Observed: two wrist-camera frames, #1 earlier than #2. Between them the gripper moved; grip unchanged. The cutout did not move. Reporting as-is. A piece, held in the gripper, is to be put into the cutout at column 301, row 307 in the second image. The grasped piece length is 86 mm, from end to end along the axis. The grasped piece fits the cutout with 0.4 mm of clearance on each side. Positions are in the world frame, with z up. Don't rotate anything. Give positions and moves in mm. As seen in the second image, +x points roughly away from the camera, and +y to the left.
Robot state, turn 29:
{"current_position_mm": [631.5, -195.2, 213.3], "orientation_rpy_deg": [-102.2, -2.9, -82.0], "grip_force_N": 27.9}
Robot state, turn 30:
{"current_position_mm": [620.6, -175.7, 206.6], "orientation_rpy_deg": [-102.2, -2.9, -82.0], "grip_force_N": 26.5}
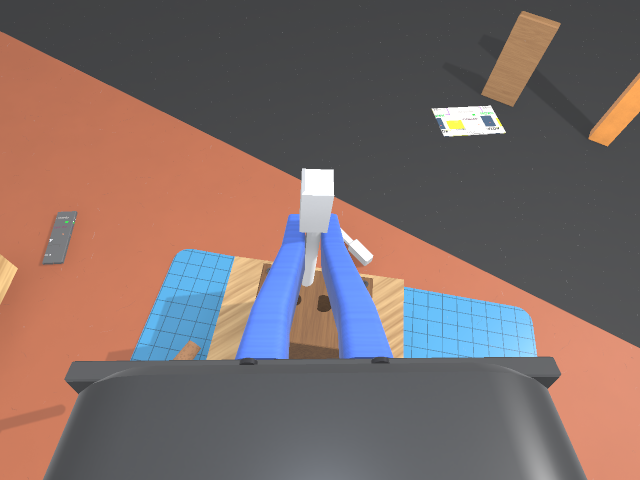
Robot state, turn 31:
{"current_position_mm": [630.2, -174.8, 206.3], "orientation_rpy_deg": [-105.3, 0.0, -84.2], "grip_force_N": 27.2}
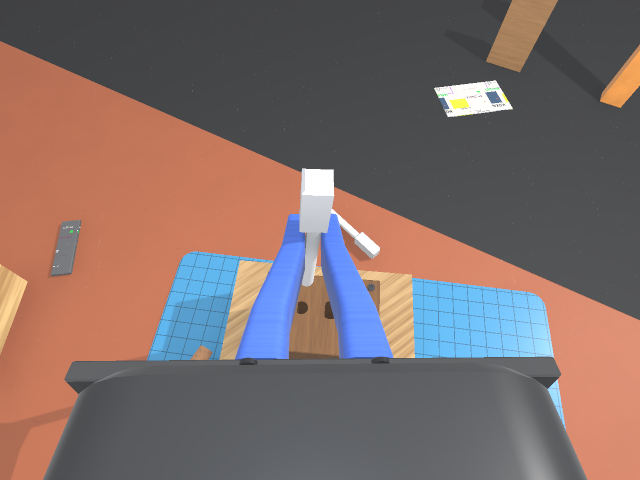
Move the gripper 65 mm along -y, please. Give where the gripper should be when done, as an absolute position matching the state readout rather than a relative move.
[630.2, -239.8, 206.3]

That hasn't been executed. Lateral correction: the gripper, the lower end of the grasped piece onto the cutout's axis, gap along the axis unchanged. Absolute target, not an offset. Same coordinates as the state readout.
[630.1, -171.1, 206.3]

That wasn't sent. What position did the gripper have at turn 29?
[631.5, -195.2, 213.3]
